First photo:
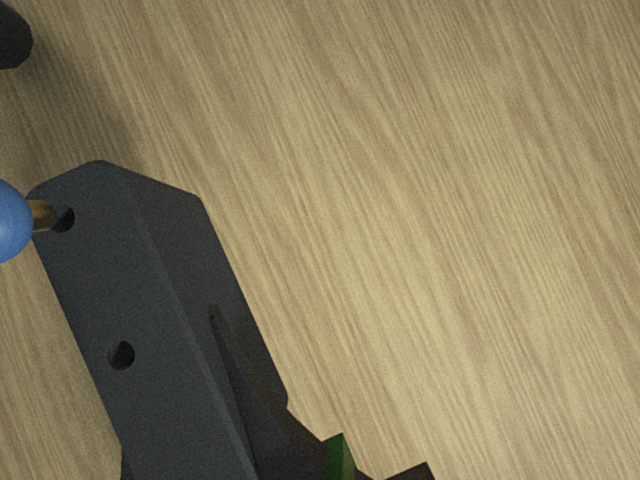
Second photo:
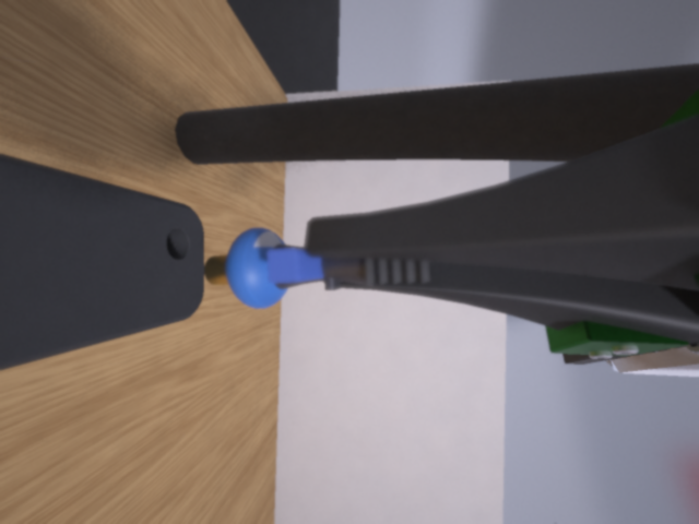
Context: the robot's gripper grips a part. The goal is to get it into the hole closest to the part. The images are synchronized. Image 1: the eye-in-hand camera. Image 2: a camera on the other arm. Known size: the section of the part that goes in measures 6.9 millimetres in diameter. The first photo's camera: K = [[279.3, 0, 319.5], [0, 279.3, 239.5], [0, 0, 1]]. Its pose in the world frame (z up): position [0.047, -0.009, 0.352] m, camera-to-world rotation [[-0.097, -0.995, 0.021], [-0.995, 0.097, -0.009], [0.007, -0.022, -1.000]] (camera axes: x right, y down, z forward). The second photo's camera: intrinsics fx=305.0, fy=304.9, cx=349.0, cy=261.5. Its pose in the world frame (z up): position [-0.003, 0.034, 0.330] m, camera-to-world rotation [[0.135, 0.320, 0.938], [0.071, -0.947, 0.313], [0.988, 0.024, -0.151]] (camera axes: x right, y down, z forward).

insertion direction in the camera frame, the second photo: [-0.99, 0.00, 0.15]
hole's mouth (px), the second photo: (178, 244)
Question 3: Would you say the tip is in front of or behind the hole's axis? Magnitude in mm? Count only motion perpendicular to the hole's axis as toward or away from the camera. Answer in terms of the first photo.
7 mm in front
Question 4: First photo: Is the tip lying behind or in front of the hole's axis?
in front
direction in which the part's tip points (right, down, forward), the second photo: [-0.95, 0.06, 0.29]
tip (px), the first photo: (42, 215)
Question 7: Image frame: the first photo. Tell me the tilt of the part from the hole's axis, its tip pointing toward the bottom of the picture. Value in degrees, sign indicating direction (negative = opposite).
-9
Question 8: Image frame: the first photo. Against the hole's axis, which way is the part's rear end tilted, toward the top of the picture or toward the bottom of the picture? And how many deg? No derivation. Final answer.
9 degrees down
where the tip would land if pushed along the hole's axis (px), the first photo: (86, 219)
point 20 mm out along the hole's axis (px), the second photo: (254, 243)
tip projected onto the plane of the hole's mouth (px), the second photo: (168, 270)
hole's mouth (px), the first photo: (60, 218)
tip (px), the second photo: (214, 270)
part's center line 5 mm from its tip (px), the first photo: (18, 216)
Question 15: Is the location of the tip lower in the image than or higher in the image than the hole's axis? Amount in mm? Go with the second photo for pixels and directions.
6 mm lower
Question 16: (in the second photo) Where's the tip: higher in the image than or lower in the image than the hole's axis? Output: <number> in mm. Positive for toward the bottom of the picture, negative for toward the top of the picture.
6
